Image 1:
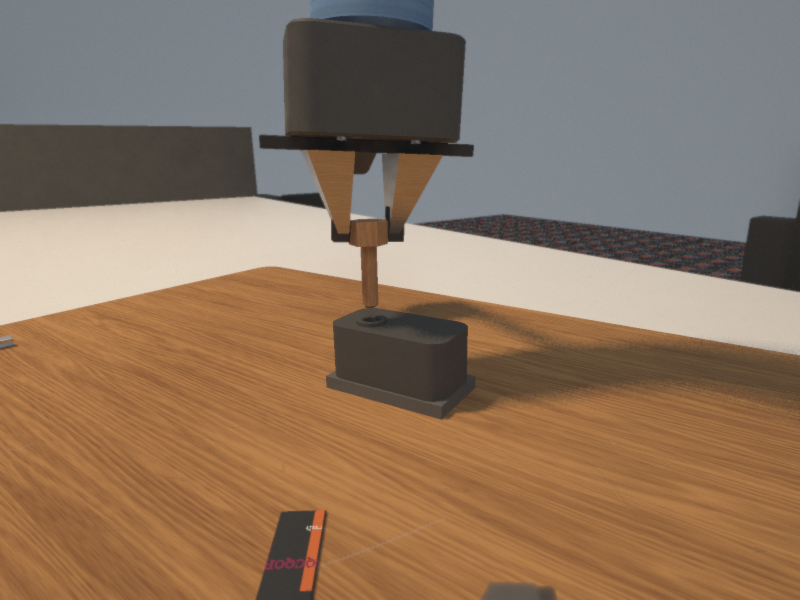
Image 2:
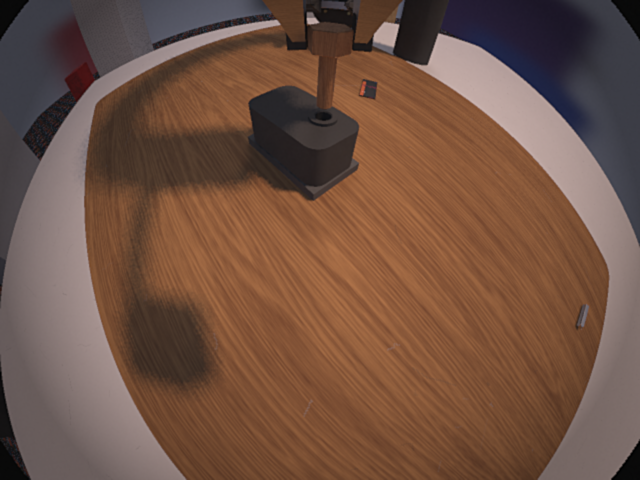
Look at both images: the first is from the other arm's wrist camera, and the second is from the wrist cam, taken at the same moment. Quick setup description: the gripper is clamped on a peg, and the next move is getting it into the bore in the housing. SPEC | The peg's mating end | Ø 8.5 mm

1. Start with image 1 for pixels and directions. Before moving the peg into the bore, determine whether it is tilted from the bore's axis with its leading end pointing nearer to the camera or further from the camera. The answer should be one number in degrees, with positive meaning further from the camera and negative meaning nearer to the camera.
-2
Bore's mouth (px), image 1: (371, 318)
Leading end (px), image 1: (370, 306)
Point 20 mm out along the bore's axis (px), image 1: (370, 282)
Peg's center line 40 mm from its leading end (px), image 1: (367, 230)
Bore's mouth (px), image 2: (323, 115)
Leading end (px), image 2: (324, 106)
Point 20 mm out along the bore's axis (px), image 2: (325, 84)
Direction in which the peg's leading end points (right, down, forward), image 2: [-0.05, 0.40, 0.91]
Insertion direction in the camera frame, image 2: [-0.06, 0.43, 0.90]
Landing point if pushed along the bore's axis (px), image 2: (323, 116)
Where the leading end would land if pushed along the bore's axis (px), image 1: (371, 318)

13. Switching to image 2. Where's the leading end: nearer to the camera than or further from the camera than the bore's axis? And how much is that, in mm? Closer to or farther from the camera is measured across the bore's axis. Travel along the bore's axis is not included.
Nearer, 0.7 mm

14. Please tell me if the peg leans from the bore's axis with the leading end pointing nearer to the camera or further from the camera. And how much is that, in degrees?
Further, 2°
